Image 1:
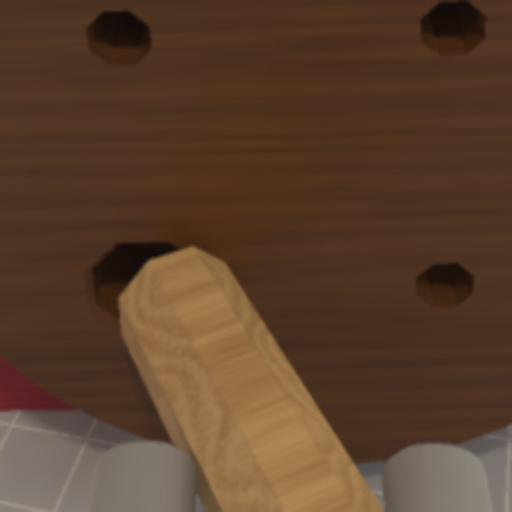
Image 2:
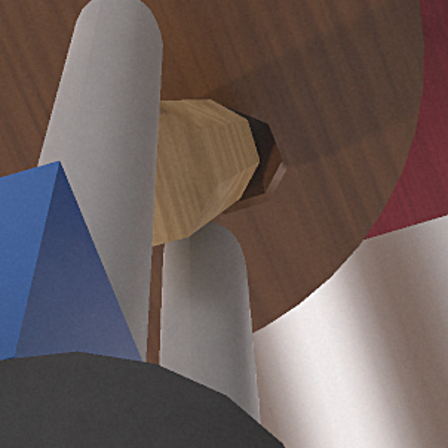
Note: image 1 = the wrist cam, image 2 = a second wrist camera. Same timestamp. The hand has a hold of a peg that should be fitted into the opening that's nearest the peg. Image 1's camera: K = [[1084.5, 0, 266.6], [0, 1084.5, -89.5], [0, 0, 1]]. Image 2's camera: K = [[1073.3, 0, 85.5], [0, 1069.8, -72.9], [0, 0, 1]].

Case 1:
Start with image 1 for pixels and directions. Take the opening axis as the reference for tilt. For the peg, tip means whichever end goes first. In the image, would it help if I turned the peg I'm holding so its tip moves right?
Yes
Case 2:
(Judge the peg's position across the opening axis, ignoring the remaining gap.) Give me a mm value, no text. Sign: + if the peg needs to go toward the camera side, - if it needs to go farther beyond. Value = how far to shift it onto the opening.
-3
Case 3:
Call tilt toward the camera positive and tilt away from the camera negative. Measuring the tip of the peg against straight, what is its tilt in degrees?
-6°
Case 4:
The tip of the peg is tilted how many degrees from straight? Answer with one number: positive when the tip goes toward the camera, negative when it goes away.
-6°
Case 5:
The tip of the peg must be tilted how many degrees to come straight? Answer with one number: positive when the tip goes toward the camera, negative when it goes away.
+6°
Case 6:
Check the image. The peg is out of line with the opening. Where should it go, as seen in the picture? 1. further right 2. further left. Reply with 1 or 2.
2
